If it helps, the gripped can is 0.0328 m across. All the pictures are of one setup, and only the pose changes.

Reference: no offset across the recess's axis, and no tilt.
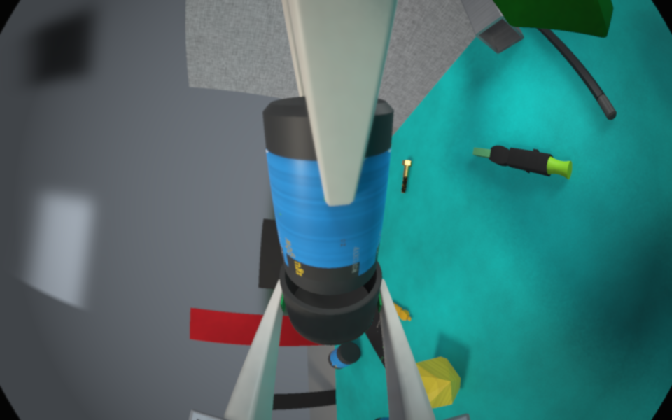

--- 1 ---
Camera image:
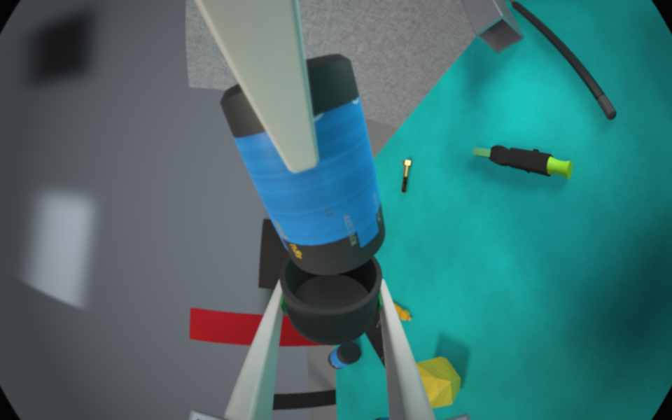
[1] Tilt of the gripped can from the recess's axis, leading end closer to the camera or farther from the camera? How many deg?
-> farther, 2.6°
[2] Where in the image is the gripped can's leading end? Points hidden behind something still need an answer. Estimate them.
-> [337, 240]
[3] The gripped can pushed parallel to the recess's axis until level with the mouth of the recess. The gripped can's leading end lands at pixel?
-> [337, 269]
